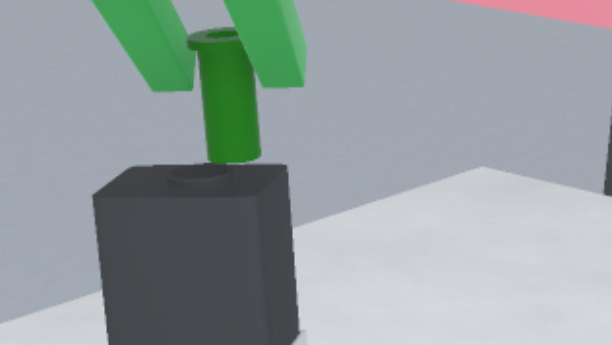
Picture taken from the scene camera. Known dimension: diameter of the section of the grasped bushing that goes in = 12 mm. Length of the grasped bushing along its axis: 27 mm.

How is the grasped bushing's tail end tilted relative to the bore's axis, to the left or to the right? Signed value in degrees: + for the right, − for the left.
0
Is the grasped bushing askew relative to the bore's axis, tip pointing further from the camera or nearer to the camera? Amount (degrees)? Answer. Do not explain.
further, 1°
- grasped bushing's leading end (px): (234, 156)
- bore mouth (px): (200, 171)
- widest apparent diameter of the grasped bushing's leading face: 54 px
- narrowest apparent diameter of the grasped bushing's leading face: 13 px
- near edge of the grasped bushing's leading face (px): (235, 163)
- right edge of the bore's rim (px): (230, 168)
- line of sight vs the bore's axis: 77°
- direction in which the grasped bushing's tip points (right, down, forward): [0.08, 0.93, 0.36]
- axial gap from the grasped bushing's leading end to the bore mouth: 3.1 mm
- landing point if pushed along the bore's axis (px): (235, 170)
